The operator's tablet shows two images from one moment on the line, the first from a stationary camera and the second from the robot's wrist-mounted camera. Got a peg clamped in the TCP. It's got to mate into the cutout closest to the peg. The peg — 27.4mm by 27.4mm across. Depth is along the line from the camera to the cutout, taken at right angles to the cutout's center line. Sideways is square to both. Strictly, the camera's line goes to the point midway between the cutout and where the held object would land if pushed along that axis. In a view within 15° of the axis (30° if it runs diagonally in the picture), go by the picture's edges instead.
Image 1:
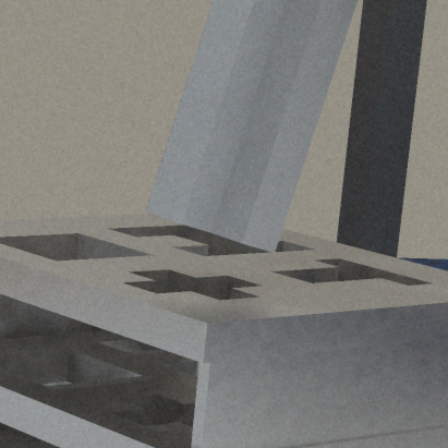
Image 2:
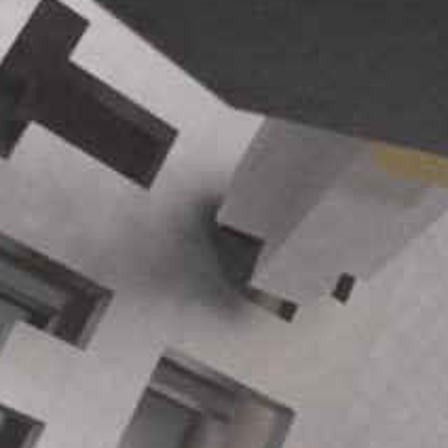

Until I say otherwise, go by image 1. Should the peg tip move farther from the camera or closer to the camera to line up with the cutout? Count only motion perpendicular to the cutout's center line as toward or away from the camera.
Closer
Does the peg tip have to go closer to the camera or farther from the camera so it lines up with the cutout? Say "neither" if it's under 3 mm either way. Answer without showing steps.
Closer
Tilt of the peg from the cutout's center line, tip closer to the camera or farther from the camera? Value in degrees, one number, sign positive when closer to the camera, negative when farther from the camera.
8
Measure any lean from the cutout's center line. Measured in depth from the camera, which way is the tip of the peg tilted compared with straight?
Toward the camera
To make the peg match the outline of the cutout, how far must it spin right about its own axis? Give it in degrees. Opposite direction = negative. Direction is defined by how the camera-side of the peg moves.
-4
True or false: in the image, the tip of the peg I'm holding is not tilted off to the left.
False
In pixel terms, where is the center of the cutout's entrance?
x=193, y=284
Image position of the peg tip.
x=209, y=231
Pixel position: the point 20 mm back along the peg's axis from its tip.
x=240, y=134
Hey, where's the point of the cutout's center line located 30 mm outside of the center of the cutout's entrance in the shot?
x=207, y=133
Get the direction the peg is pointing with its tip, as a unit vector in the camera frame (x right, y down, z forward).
[-0.30, 0.95, 0.11]
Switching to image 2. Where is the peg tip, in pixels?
x=301, y=226
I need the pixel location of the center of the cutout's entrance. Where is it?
x=295, y=242
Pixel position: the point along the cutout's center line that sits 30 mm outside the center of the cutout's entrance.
x=386, y=209
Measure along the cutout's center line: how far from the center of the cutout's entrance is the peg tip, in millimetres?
10.3 mm
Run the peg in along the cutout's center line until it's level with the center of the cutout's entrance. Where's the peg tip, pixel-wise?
x=273, y=237
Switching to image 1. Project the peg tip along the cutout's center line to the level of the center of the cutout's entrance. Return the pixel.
x=204, y=281
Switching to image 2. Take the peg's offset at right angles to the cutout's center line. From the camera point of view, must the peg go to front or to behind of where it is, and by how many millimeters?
To behind, 3.7 mm
